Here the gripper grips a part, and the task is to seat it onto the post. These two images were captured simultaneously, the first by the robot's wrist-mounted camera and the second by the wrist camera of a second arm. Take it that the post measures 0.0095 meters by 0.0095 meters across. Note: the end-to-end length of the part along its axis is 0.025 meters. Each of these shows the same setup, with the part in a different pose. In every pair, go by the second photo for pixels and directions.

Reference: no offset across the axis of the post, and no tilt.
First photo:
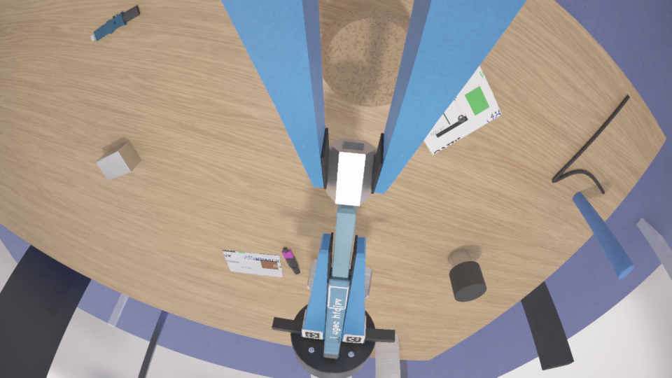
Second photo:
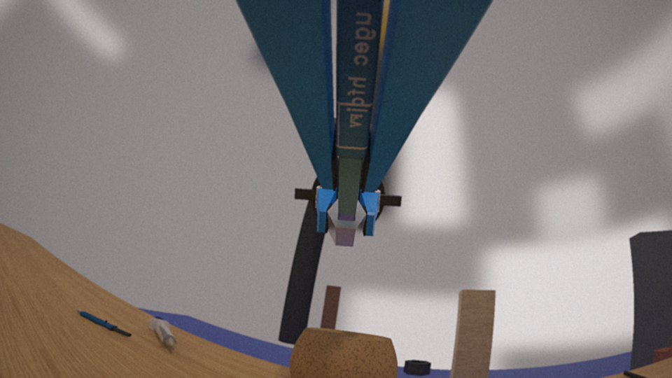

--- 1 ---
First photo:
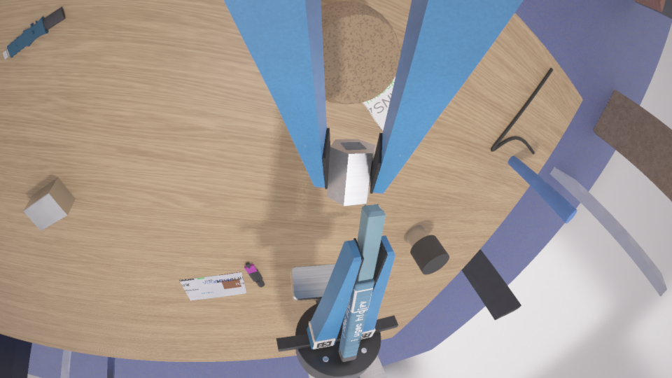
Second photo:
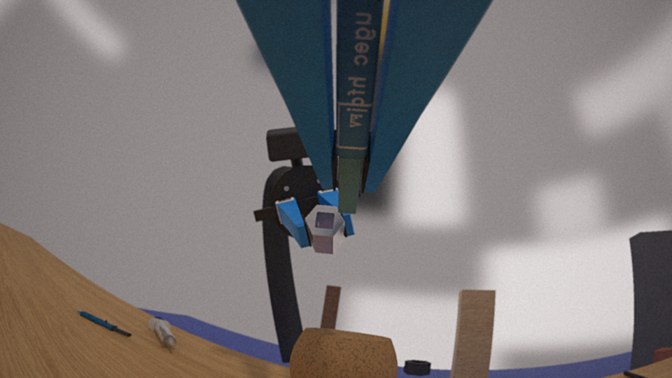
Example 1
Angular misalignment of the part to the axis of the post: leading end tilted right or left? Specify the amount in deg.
0 degrees
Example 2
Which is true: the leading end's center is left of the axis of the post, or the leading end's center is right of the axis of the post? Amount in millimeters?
12.1 mm left
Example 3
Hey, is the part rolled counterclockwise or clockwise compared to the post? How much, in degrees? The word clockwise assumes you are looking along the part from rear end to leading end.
1 degree counterclockwise
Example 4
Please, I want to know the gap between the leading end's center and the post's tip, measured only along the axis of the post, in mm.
4.7

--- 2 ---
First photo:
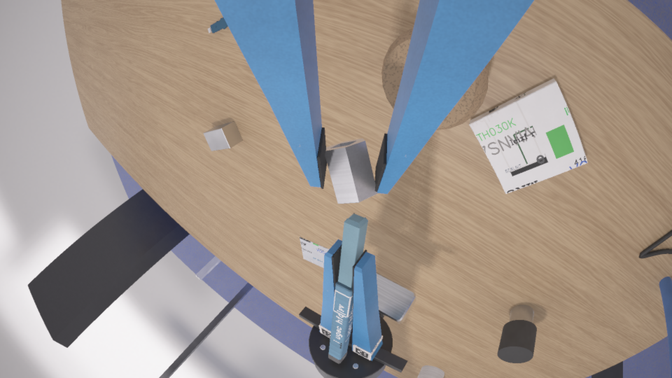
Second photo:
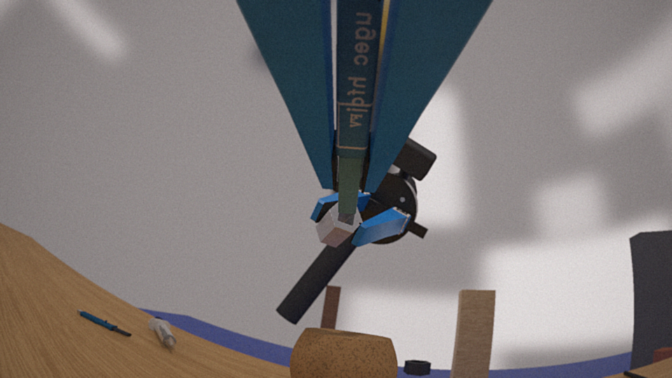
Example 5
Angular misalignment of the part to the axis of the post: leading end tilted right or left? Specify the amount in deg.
22 degrees right
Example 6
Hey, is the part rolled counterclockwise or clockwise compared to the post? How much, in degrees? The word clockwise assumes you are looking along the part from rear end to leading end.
6 degrees counterclockwise
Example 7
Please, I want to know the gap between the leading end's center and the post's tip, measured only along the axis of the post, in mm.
14.5

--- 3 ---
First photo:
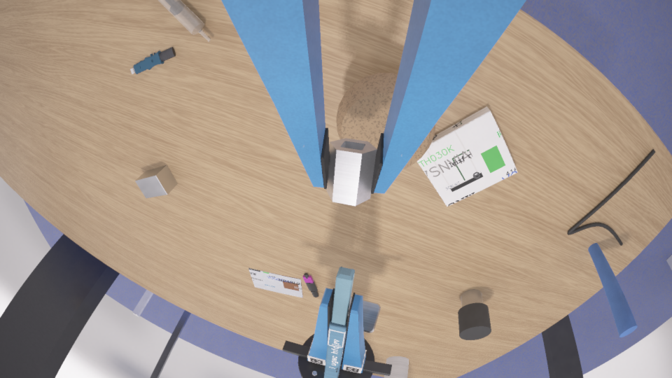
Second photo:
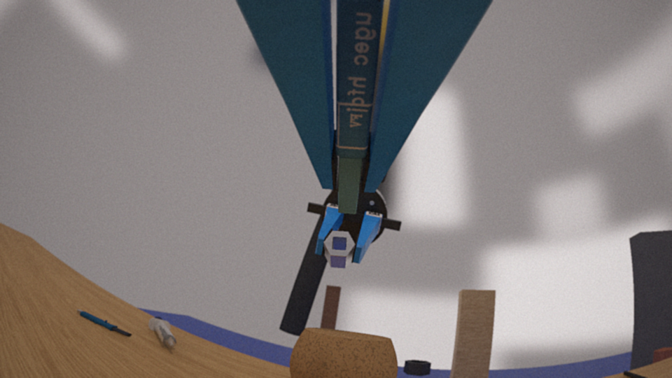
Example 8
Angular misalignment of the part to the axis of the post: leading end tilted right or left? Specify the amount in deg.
0 degrees
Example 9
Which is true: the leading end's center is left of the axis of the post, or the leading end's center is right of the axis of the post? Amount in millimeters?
3.6 mm left
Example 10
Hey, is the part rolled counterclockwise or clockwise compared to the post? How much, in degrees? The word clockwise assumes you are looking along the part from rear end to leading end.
0 degrees
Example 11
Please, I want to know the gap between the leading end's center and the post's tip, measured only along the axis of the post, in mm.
49.5
